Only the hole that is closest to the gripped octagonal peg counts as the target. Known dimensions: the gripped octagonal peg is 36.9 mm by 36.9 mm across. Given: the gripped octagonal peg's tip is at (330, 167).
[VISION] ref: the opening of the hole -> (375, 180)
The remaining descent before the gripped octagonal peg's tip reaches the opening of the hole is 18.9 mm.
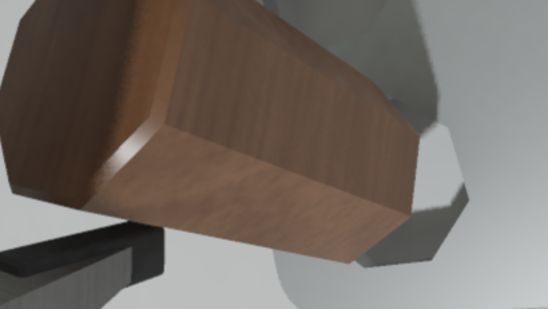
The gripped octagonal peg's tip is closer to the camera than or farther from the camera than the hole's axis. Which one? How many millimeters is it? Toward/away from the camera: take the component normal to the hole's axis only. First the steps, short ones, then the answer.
Tip at (330, 167), hole at (375, 180)
Gap along the axis ≈ 18.9 mm
Pushed straight in, it lands at (367, 167)
Its miss has a component of 6.8 px farther from the camera
Scale that way ≈ 4.14 px/mm
Offset = 6.8 / 4.14 = 1.6 mm
Answer: farther, 1.6 mm

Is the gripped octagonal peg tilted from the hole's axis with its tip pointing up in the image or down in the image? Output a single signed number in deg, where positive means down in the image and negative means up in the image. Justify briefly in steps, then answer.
Tip at (330, 167)
50 mm back along its center line: (169, 99)
If it were straight, that would be at (174, 168)
The difference has a component of 69.5 px up in the image
At about 6.7 px/mm, that's 69.5 / 6.7 = 10.4 mm
Its back end leans asin(10.4 / 50) = 12° that way, so its tip points down in the image
Answer: 12

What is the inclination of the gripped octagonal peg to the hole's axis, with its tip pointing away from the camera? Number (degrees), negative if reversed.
-2
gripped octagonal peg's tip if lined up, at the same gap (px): (339, 182)
